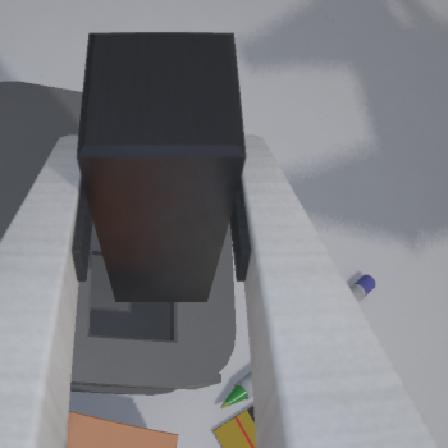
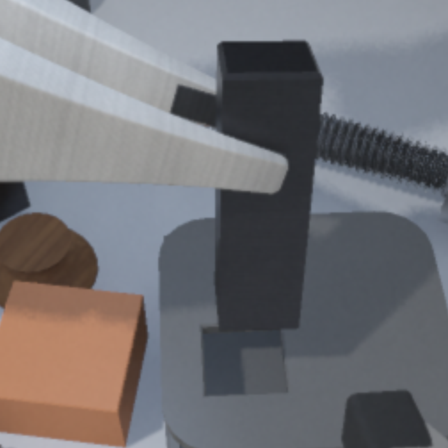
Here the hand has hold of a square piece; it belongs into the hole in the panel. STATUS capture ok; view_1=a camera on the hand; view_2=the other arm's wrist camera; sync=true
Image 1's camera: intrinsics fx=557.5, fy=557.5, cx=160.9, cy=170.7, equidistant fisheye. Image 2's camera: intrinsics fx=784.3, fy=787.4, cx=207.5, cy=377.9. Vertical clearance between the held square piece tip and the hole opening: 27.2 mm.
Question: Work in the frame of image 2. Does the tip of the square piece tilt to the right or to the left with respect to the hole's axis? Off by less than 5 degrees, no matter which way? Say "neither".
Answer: neither

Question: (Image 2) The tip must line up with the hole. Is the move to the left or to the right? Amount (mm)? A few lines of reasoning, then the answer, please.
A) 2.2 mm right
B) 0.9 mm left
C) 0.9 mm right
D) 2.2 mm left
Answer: Tip at x=255, y=308, hole at x=244, y=357
Gap along the axis ≈ 27.2 mm
Pushed straight in, it lands at x=251, y=356
Its miss has a component of 6.7 px to the right
Scale that way ≈ 3.05 px/mm
Offset = 6.7 / 3.05 = 2.2 mm
=> D

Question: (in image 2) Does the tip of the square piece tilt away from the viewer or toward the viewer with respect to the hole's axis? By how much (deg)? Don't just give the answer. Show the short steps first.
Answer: If it were straight, the square piece would be seen about 35° from end-on
It's seen about 54° from end-on
Its tail end leans 54 - 35 = 19° away from the viewer, so its tip points toward the viewer
=> 19 degrees toward
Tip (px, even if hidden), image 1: x=161, y=261
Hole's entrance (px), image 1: x=133, y=295
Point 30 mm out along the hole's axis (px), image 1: x=165, y=266
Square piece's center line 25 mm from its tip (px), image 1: x=161, y=222
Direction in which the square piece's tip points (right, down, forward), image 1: [0.00, 0.49, 0.87]
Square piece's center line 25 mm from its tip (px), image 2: x=258, y=235
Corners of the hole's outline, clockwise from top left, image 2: x=202, y=325, x=280, y=322, x=288, y=390, x=206, y=394
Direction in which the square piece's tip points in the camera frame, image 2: [0.00, 0.75, 0.66]
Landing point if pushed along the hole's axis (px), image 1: x=133, y=288
